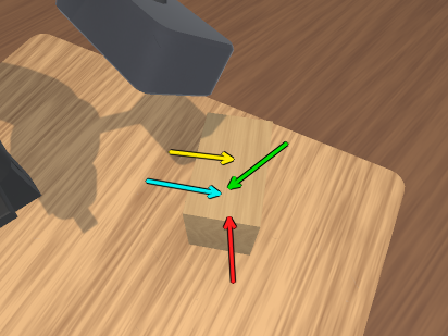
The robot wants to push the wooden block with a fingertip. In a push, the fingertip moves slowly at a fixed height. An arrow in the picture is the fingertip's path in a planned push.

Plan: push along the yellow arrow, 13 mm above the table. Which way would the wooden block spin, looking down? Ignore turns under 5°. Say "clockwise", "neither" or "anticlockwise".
clockwise

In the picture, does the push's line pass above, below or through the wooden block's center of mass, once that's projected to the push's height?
Above it

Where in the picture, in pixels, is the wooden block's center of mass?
[229, 185]

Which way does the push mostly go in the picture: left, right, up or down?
right

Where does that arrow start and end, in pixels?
From [170, 152] to [231, 159]
